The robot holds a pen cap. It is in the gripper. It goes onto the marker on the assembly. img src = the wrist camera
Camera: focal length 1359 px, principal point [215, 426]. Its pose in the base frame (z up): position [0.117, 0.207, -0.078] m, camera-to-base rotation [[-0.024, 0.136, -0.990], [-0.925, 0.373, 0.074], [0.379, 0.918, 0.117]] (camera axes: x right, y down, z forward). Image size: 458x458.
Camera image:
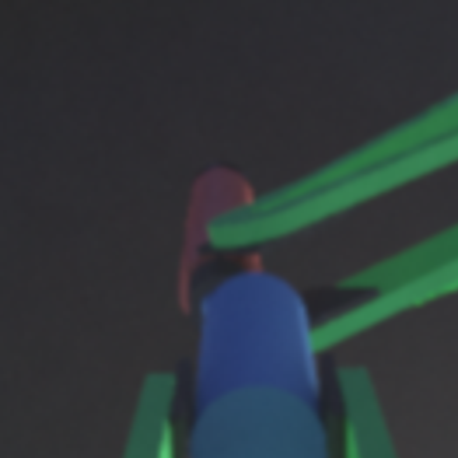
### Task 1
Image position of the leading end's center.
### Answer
[254, 322]

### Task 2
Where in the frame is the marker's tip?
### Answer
[220, 319]

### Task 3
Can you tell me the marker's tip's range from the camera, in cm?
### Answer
20.2 cm

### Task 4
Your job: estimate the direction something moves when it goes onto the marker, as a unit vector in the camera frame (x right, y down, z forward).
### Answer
[0.01, -0.31, 0.95]

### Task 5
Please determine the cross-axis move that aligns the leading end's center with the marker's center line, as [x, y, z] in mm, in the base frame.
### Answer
[0.1, 4.7, -1.9]

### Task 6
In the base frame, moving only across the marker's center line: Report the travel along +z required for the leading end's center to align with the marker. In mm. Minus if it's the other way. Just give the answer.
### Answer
-1.9

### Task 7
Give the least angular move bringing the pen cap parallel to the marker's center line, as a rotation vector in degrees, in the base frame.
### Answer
[0, 0, -1]

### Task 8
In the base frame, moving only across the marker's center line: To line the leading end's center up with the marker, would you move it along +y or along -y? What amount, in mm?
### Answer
+y, 4.7 mm

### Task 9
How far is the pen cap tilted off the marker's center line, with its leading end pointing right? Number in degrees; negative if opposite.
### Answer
1
